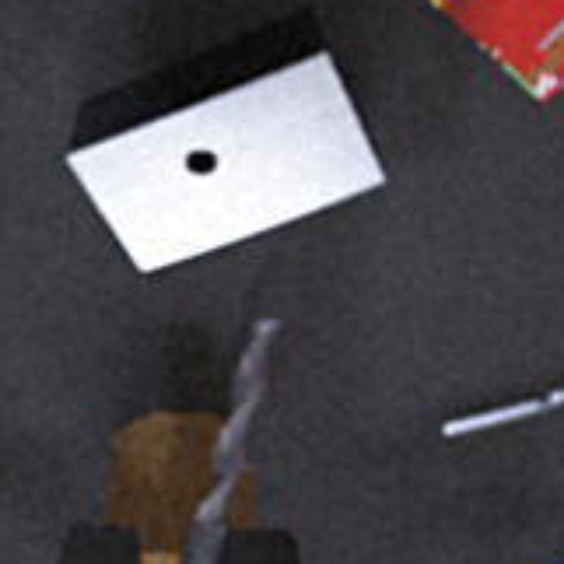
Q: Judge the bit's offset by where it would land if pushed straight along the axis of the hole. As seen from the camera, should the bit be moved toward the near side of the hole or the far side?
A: near

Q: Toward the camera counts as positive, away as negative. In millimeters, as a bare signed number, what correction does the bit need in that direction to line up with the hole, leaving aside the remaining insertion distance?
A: 13.3

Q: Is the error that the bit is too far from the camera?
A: Yes

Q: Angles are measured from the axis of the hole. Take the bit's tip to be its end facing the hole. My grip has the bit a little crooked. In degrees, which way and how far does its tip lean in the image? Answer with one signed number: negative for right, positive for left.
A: -14°

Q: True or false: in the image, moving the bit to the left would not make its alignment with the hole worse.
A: True

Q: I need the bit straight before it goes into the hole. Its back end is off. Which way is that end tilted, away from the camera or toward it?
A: Away from the camera.

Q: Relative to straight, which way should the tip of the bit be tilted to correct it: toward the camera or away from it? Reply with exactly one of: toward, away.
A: away

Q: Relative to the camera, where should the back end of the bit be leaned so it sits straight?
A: Toward the camera
